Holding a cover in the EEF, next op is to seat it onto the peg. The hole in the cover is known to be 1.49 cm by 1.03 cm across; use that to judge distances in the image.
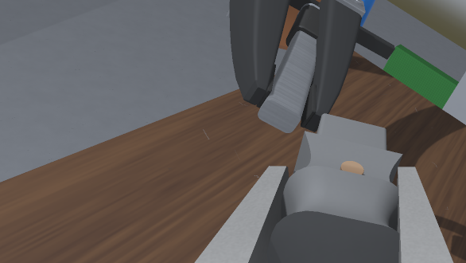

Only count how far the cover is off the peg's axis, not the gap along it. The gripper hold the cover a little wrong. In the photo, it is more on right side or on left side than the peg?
Right side
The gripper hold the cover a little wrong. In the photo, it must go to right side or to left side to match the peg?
Left side
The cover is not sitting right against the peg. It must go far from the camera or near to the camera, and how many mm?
Near to the camera, by 2.5 mm.
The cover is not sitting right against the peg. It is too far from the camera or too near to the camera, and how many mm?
Too far from the camera, by 2.5 mm.
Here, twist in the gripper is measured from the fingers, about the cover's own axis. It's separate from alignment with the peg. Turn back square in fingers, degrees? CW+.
-16°
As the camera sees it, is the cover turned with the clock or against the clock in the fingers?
with
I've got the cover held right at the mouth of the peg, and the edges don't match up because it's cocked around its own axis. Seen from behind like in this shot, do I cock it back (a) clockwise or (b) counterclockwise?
a
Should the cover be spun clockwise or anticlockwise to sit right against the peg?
clockwise
